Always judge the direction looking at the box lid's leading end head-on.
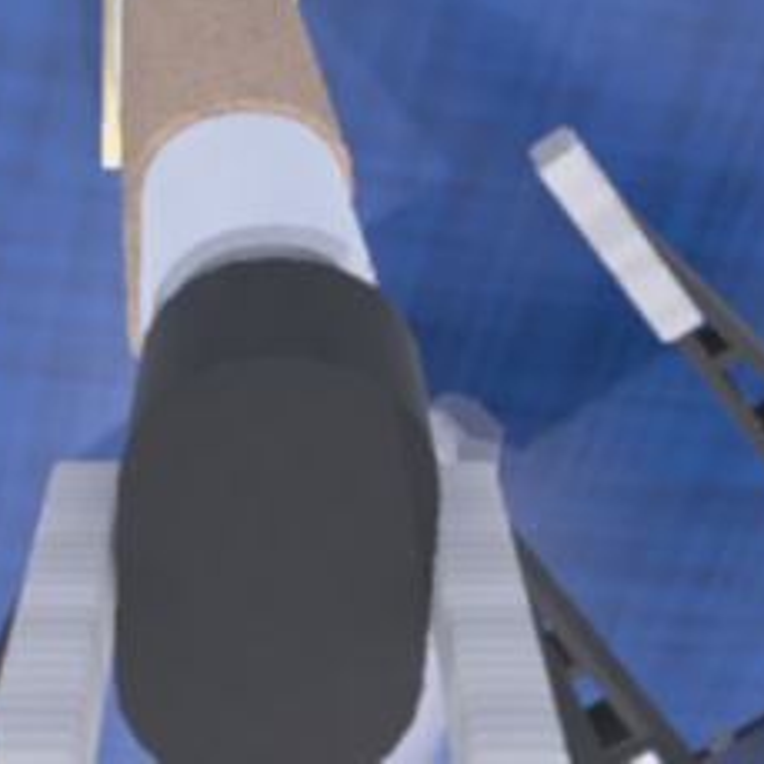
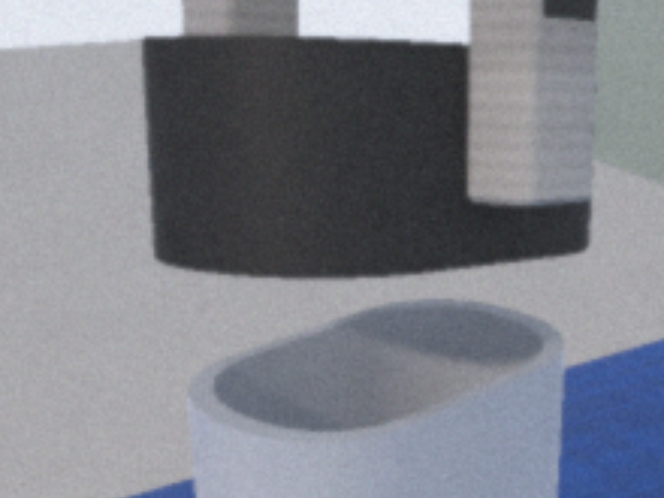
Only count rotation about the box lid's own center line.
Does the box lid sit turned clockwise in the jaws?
no
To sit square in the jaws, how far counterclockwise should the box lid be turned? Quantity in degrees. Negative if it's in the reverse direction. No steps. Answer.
-3
